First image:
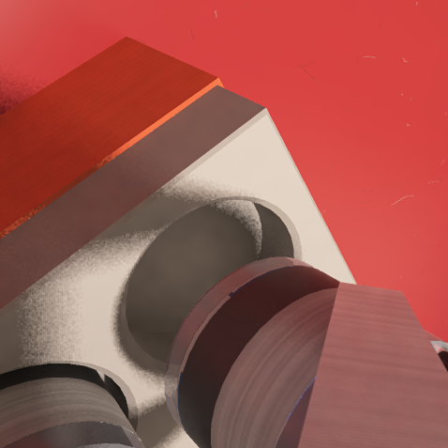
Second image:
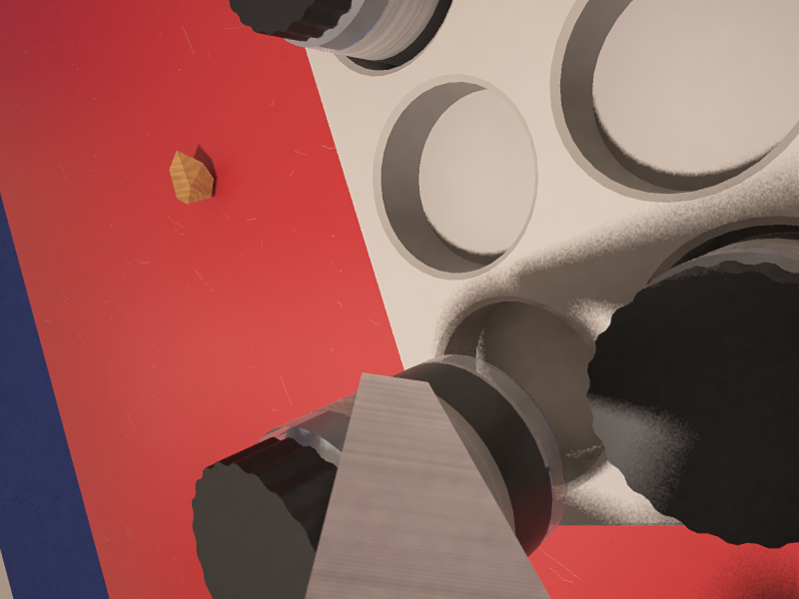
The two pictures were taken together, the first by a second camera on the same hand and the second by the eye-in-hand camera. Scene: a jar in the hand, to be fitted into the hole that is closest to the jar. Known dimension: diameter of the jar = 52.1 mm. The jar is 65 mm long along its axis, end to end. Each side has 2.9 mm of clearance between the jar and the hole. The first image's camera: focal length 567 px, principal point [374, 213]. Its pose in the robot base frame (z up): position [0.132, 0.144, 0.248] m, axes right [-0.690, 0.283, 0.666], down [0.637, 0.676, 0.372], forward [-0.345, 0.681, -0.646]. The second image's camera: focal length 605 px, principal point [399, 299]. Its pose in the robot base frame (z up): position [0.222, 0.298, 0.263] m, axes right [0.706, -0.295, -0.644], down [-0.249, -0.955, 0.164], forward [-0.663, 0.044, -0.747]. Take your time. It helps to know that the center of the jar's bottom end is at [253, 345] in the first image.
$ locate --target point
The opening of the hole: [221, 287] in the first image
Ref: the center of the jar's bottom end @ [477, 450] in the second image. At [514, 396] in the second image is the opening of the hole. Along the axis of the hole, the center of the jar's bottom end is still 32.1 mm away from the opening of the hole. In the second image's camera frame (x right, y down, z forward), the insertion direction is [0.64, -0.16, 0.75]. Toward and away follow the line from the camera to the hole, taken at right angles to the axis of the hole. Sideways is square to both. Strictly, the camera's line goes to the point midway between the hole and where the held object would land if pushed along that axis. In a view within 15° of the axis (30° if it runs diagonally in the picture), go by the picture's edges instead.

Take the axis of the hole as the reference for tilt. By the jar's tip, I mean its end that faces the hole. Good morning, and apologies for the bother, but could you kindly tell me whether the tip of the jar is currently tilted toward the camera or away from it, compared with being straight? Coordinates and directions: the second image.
Toward

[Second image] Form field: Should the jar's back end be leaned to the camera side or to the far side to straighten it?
The back end should be leaned 5° to the camera side.

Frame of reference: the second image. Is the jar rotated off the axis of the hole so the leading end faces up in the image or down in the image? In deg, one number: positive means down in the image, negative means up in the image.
-1

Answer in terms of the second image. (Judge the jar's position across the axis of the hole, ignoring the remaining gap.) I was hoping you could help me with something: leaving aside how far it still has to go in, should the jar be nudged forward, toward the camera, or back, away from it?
back

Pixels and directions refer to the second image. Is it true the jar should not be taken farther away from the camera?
No

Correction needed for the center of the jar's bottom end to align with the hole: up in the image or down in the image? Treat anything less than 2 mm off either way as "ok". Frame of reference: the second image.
Up
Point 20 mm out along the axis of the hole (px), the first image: [255, 319]
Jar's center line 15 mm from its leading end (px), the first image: [287, 372]
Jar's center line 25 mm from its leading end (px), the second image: [412, 493]
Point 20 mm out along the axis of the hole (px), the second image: [478, 417]
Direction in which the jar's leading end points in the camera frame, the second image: [0.68, -0.22, 0.70]
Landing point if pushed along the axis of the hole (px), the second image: [537, 412]
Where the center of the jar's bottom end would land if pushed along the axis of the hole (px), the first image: [197, 290]
